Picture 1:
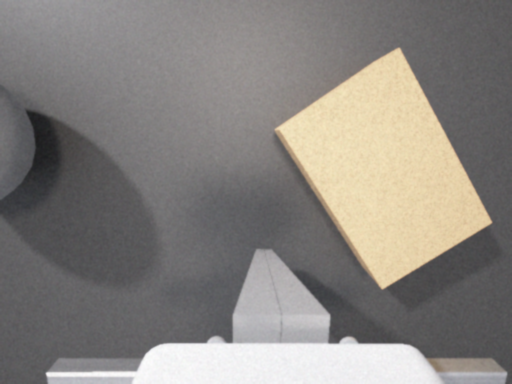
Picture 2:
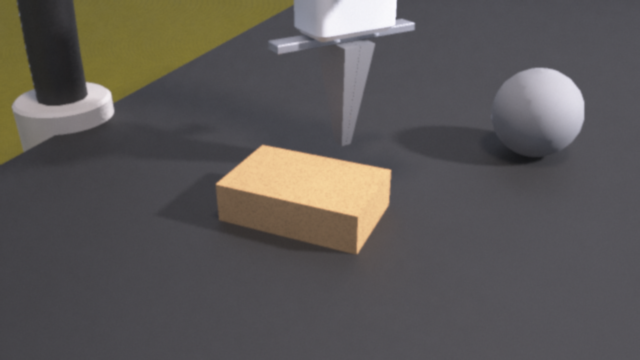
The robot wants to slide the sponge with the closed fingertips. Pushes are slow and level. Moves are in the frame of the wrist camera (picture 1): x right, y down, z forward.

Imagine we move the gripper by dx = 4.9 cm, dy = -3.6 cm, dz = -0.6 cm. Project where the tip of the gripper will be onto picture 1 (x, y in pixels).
(353, 193)

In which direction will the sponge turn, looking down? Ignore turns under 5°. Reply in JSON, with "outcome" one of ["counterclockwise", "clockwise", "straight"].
{"outcome": "straight"}
